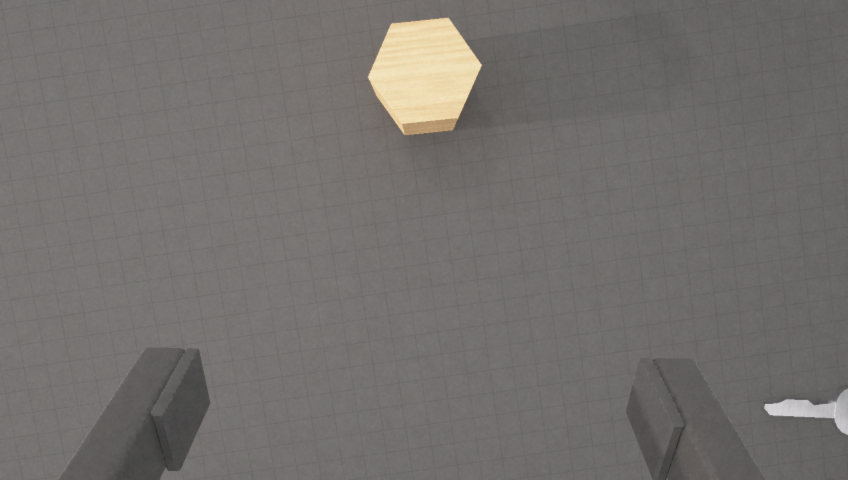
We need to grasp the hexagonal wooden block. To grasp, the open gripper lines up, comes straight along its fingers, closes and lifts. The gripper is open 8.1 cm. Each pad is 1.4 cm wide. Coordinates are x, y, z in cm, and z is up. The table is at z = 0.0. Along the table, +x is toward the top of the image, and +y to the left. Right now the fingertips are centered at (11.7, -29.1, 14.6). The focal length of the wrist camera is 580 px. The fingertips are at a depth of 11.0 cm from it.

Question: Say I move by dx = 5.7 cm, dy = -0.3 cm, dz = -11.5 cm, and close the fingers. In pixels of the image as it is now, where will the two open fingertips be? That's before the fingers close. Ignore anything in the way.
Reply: (323, 135) and (535, 140)

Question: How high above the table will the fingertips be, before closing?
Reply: 3.1 cm

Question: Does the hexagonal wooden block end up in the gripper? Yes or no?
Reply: No

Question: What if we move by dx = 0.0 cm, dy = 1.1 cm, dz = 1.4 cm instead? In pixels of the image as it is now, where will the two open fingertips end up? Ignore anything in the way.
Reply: (108, 401) and (596, 411)

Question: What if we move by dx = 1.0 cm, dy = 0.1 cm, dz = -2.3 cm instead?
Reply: (239, 301) and (594, 308)

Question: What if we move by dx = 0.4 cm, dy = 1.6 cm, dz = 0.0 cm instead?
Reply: (121, 356) and (548, 365)

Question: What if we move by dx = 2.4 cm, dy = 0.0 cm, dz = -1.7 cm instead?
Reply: (232, 243) and (605, 251)

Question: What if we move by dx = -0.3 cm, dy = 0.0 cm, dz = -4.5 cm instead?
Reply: (269, 336) and (570, 342)
